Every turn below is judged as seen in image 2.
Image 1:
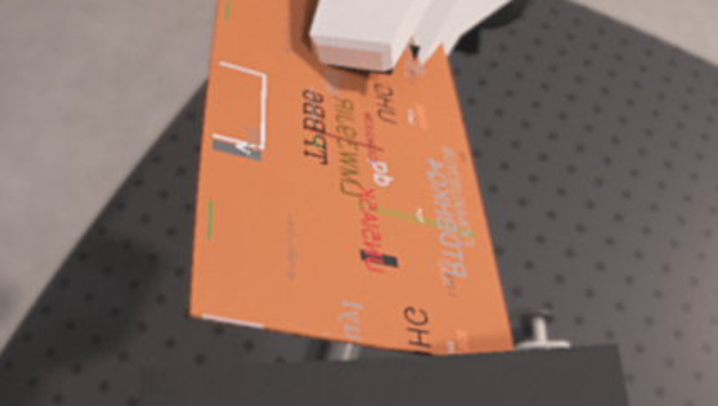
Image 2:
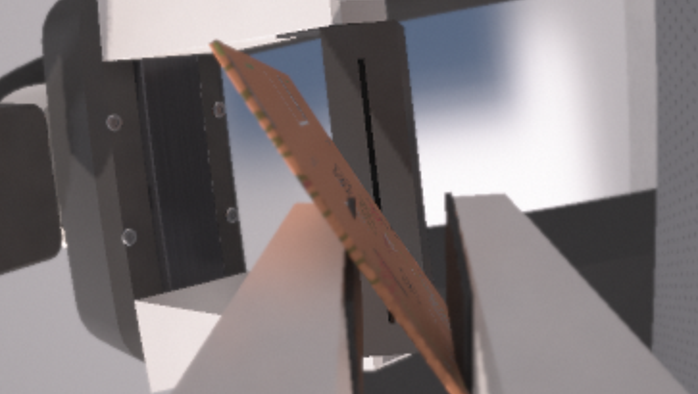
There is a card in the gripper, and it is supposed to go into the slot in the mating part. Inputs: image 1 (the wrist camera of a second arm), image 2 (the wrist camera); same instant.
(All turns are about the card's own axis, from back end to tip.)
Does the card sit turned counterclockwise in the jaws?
yes
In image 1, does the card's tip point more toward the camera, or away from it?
toward
